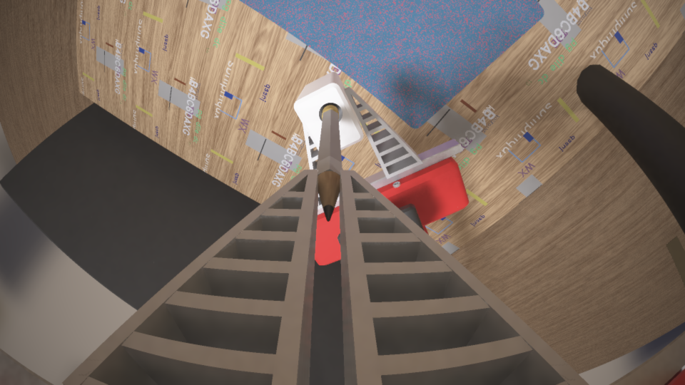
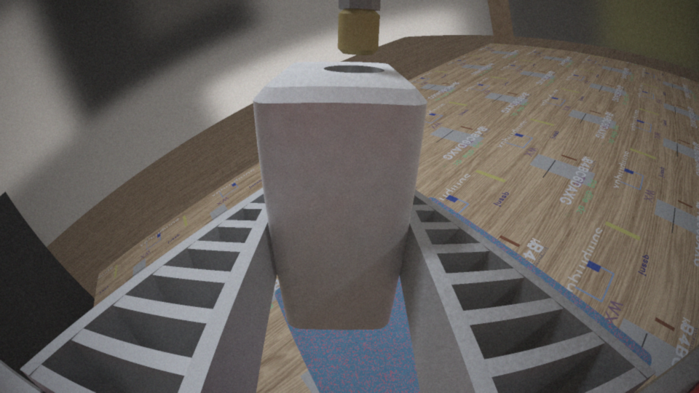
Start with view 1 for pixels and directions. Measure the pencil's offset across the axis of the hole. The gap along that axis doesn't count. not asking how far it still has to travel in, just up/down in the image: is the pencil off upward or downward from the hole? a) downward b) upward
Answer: b
